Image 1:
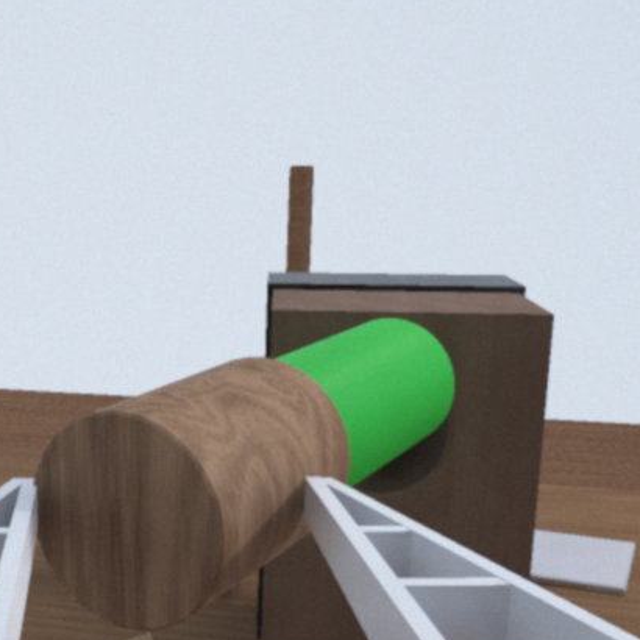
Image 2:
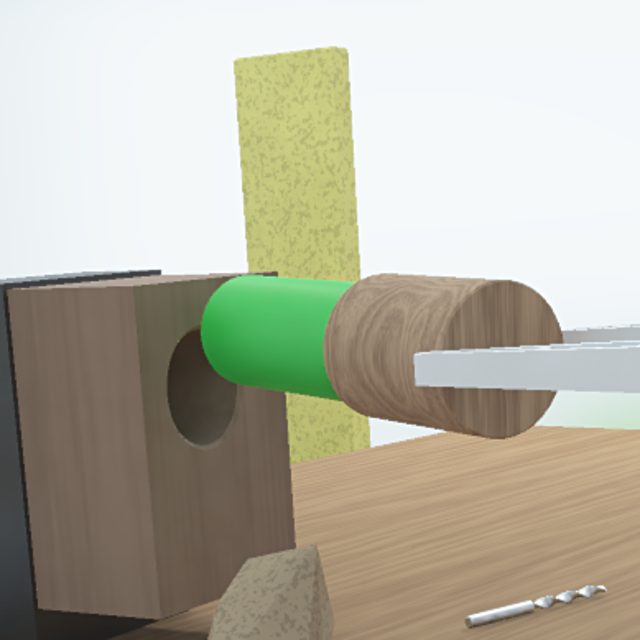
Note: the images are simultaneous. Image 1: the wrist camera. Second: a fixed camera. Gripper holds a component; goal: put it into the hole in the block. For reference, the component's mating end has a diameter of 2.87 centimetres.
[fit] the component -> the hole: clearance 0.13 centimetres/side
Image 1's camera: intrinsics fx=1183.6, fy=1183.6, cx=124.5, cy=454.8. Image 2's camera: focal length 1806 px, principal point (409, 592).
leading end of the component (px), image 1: (390, 382)
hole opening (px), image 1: (381, 431)
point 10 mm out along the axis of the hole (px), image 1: (385, 441)
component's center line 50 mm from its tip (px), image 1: (296, 431)
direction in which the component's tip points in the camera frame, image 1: [0.54, -0.24, 0.81]
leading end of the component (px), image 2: (249, 330)
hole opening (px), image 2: (205, 387)
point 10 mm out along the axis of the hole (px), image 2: (235, 387)
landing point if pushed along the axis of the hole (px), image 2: (201, 331)
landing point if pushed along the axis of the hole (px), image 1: (385, 369)

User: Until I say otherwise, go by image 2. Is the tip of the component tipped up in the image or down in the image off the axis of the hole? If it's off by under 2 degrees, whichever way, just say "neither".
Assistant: up

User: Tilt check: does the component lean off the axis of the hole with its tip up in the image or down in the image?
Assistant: up

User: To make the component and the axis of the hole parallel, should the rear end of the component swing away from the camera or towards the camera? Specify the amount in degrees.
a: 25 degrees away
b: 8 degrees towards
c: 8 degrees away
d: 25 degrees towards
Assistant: a

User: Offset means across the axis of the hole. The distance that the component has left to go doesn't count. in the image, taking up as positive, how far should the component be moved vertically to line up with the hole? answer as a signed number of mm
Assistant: -15.0 mm

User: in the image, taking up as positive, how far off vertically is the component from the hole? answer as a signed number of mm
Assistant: +15.0 mm

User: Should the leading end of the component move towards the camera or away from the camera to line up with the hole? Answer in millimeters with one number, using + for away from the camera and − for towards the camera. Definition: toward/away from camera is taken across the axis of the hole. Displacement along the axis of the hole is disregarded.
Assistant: 1.4

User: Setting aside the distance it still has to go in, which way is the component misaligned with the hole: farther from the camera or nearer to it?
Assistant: Nearer

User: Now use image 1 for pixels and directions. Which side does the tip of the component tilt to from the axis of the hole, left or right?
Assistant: right

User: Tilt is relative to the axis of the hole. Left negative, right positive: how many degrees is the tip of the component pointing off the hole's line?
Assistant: 25°
